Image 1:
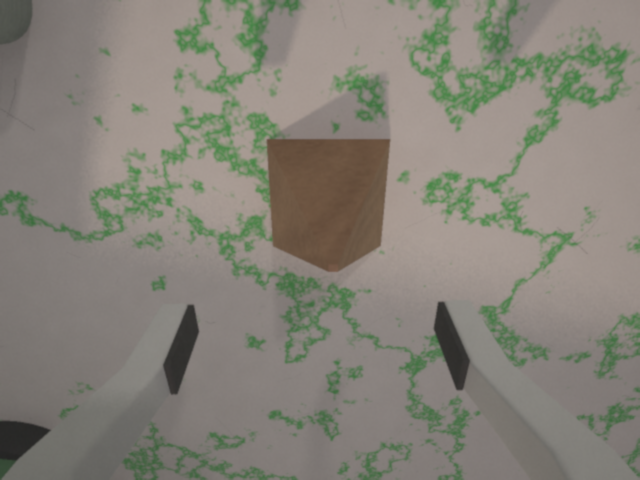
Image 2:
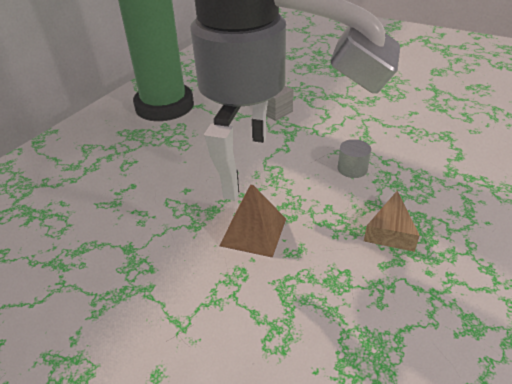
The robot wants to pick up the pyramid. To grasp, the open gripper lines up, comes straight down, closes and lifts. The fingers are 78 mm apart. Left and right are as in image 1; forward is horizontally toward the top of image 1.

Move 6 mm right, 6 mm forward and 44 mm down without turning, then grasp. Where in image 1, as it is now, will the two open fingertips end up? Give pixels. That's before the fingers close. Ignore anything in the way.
(235, 235) and (424, 233)

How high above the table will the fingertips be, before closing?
39 mm

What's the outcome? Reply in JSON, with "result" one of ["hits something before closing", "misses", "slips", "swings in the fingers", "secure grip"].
{"result": "secure grip"}

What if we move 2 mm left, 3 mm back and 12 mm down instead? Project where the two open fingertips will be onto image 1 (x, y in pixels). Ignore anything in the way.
(201, 302) and (420, 299)

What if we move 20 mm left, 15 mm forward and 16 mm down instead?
(143, 251) and (371, 249)

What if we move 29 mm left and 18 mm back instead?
(121, 359) and (346, 355)

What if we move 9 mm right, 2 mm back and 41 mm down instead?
(244, 255) and (431, 253)
